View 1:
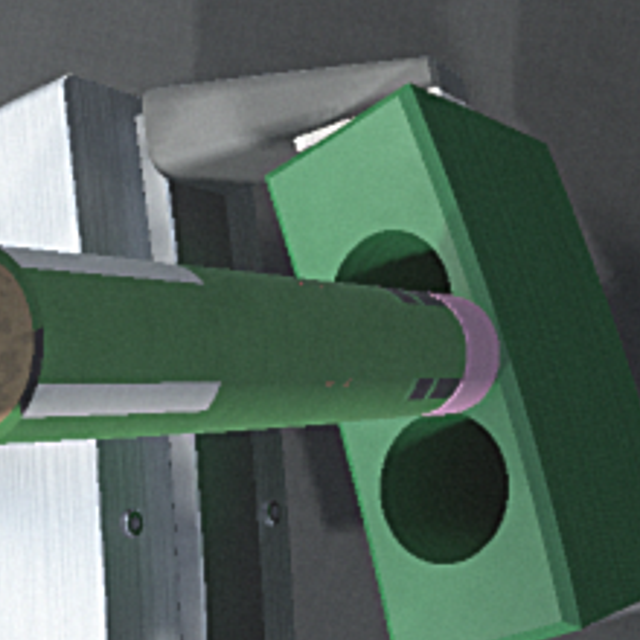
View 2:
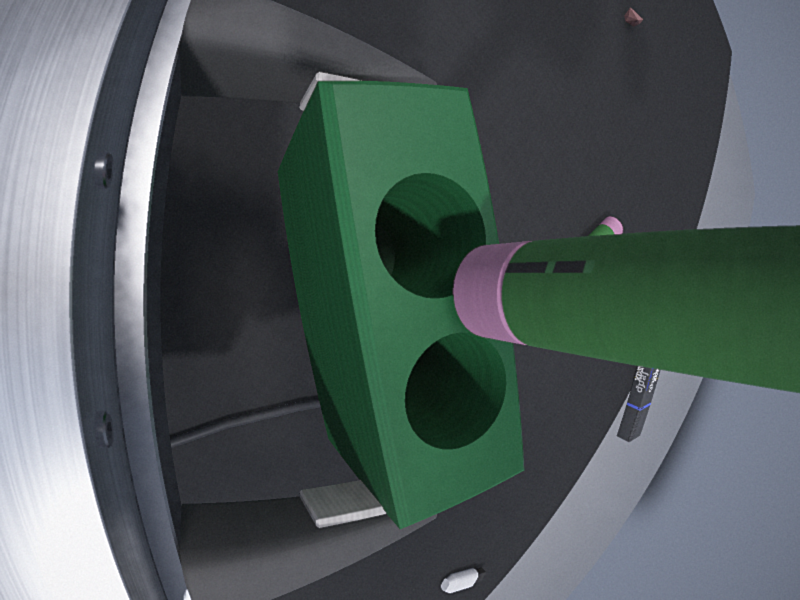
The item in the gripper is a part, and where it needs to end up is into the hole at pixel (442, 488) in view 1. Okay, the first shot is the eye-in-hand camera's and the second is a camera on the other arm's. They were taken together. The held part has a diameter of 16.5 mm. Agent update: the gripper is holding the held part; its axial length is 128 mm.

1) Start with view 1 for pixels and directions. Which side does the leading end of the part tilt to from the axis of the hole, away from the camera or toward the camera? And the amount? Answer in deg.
away, 4°
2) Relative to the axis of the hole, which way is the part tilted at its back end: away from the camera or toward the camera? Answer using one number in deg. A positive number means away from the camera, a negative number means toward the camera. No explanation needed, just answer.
-4
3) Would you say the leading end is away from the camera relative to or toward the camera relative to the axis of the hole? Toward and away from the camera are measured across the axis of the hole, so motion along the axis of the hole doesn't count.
toward
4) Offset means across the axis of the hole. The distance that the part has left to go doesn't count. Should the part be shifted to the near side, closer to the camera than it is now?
No
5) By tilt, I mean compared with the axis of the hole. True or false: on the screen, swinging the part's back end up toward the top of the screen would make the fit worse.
False
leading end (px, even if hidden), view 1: (450, 354)
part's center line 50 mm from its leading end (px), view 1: (261, 351)
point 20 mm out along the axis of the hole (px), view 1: (371, 496)
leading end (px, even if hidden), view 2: (487, 291)
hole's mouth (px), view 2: (459, 392)
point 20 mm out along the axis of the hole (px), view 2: (536, 421)
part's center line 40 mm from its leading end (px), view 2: (709, 303)
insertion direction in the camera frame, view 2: [-0.41, -0.01, 0.91]
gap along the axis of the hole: 1 mm
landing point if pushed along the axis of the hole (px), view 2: (482, 291)
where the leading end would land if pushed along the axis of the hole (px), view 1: (455, 354)
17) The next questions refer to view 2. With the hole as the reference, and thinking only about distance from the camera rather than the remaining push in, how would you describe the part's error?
Further from the camera than the target
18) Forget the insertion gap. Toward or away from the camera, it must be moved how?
Toward the camera
